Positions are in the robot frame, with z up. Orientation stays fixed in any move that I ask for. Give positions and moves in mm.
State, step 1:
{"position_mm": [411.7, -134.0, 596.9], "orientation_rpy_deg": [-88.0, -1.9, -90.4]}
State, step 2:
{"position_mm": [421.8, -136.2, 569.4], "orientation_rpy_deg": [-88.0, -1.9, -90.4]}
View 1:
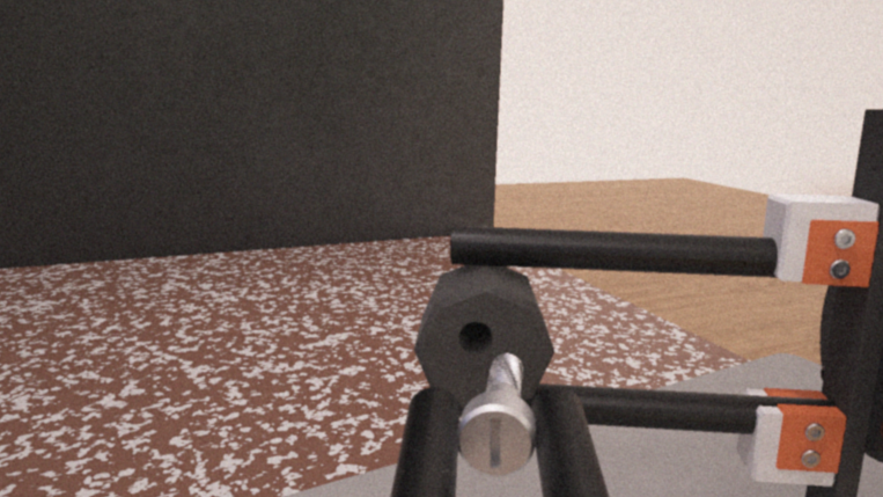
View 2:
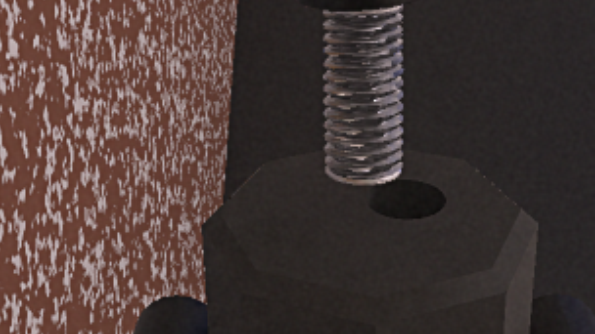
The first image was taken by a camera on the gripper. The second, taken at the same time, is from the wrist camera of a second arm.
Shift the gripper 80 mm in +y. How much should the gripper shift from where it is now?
[0.0, 80.0, 0.0]

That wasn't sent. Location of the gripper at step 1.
[411.7, -134.0, 596.9]
